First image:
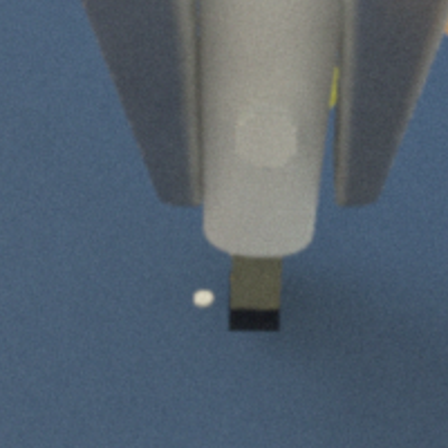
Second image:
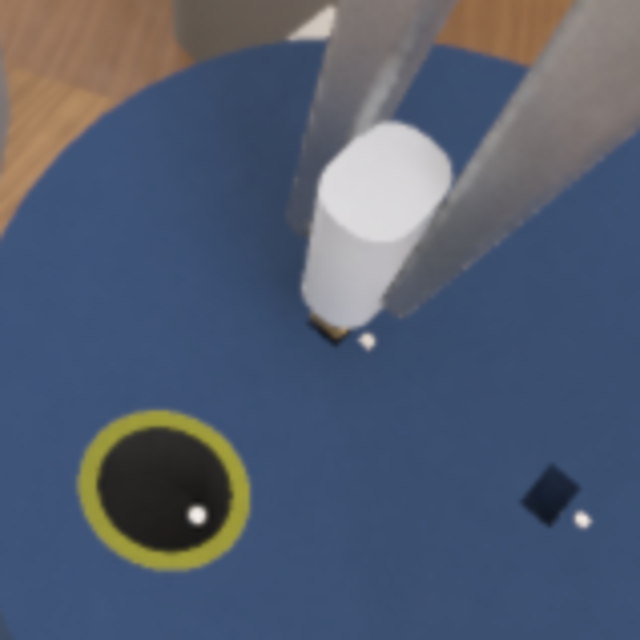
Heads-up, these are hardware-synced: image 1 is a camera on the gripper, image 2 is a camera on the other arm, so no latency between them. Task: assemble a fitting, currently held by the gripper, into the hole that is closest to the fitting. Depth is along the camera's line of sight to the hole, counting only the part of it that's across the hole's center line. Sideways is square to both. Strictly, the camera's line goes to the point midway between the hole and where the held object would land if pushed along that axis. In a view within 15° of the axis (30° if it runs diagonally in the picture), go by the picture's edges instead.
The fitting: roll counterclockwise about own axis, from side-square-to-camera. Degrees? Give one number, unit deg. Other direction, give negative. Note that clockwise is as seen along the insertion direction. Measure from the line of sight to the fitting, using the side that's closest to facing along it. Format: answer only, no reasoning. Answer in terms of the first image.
2
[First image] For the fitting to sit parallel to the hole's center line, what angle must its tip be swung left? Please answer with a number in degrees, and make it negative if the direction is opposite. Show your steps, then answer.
Tip at (254, 285)
30 mm back along its center line: (268, 33)
If it were straight, that would be at (257, 63)
The difference has a component of 11.4 px right
At about 10.52 px/mm, that's 11.4 / 10.52 = 1.1 mm
Its back end leans asin(1.1 / 30) = 2° that way, so its tip points left
Answer: -2
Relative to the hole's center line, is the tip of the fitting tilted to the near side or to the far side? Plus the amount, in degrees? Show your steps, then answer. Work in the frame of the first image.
If it were straight, the fitting would be seen about 43° from end-on
It's seen about 54° from end-on
Its back end leans 54 - 43 = 11° to the far side, so its tip points to the near side
Answer: Near side, 11°
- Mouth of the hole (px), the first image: (254, 300)
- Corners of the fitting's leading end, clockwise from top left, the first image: (232, 262), (276, 264), (277, 309), (231, 307)
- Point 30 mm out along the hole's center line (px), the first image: (256, 83)
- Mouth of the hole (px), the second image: (338, 317)
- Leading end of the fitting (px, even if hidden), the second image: (342, 309)
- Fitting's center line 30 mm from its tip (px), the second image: (376, 210)
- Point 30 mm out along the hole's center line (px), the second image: (403, 200)
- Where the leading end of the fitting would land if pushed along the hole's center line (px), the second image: (337, 317)
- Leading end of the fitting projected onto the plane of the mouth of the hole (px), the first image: (254, 299)
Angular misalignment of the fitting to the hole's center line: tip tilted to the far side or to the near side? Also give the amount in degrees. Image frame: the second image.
Far side, 10°
